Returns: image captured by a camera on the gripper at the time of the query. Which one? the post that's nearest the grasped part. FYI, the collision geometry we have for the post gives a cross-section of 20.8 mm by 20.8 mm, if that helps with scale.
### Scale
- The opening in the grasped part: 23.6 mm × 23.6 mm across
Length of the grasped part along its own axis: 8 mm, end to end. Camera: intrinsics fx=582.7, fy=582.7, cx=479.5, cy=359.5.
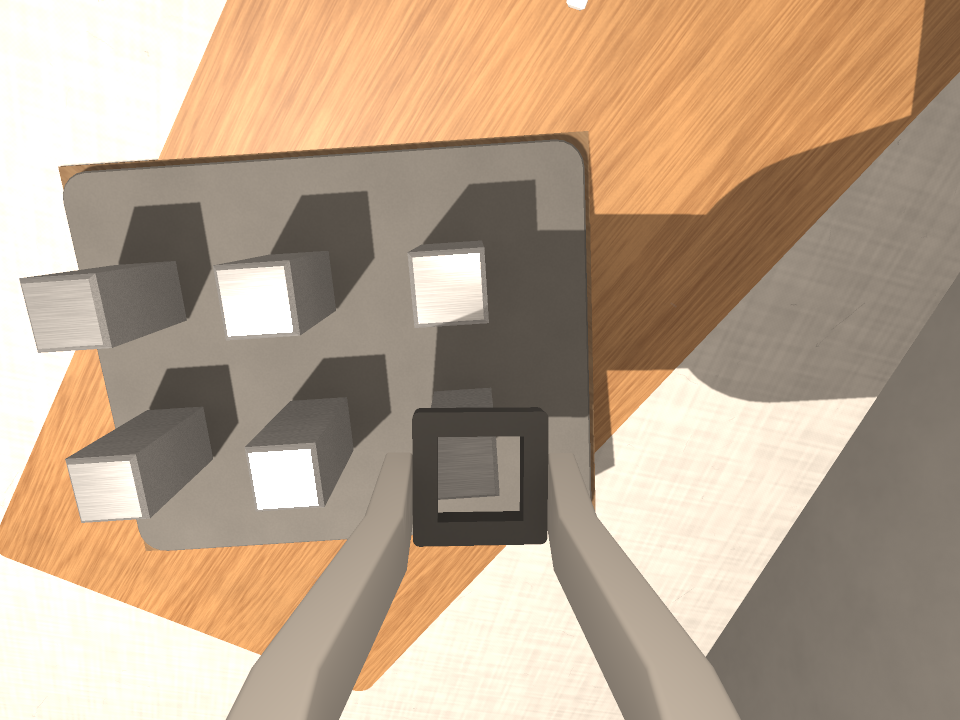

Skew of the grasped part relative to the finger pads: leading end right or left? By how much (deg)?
left, 2 degrees
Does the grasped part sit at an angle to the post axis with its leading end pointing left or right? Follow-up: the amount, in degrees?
left, 2 degrees
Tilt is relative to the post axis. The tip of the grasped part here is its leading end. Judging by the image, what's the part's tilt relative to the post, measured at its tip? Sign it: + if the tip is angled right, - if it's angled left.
-2°
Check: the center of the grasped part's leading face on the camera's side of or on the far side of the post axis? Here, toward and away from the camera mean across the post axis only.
camera's side
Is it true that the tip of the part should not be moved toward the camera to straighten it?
No
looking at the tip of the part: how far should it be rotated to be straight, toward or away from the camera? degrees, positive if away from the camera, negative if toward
-10°
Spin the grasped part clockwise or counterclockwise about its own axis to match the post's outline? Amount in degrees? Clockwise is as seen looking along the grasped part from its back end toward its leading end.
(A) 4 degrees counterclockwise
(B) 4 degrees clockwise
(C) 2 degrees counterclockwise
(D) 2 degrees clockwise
A
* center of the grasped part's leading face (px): (479, 471)
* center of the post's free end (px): (462, 468)
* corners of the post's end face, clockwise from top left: (429, 441), (491, 437), (495, 494), (434, 498)
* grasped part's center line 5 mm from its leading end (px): (480, 476)
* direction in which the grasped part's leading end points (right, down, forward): [-0.06, -0.07, 1.00]
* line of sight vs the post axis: 24 degrees
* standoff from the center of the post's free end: 4.0 mm
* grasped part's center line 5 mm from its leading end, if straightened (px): (479, 479)
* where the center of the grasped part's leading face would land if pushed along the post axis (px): (478, 465)
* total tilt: 10 degrees
